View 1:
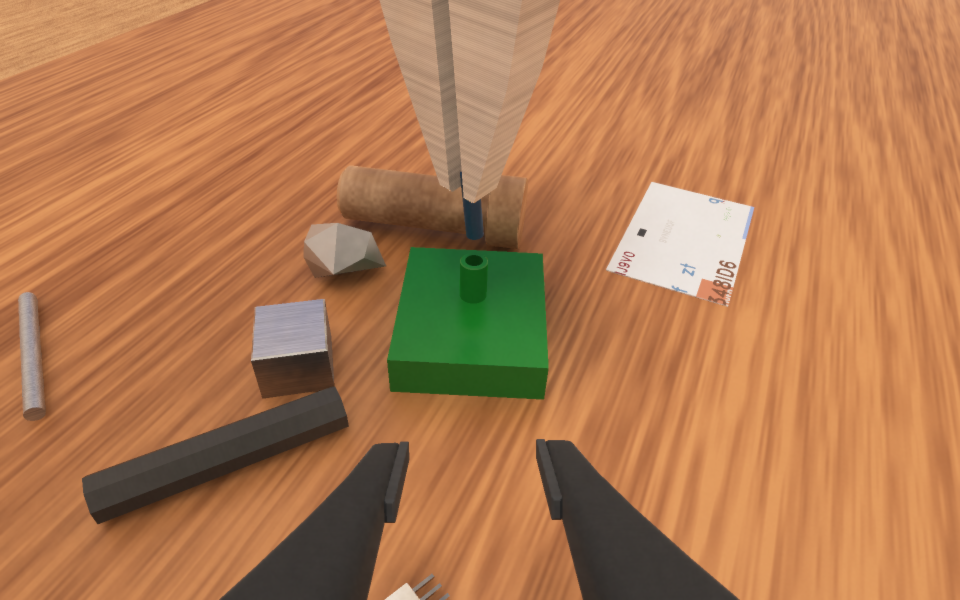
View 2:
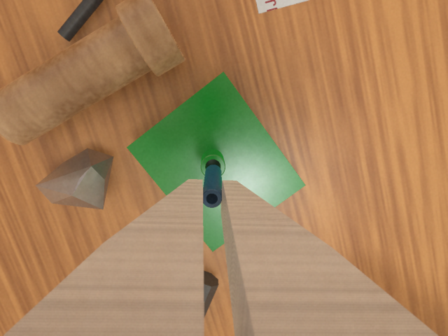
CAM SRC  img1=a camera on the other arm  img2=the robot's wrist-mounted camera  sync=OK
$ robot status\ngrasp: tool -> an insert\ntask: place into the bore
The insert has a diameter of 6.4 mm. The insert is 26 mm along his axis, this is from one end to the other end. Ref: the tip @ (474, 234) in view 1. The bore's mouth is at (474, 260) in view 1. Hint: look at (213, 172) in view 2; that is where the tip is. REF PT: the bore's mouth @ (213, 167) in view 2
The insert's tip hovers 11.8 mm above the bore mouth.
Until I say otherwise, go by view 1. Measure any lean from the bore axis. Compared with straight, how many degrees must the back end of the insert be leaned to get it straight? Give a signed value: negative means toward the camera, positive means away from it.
+4°
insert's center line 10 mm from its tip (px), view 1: (472, 211)
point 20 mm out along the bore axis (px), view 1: (475, 215)
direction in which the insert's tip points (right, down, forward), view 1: [0.07, 0.71, 0.71]
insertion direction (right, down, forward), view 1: [-0.03, 0.75, 0.66]
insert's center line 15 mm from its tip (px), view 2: (212, 186)
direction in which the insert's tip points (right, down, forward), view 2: [0.01, -0.31, 0.95]
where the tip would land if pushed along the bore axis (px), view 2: (213, 166)
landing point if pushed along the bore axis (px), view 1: (474, 260)
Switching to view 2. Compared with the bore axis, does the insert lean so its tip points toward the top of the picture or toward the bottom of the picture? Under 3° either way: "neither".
up
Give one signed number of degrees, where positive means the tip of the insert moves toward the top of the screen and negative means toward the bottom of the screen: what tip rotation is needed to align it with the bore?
-6
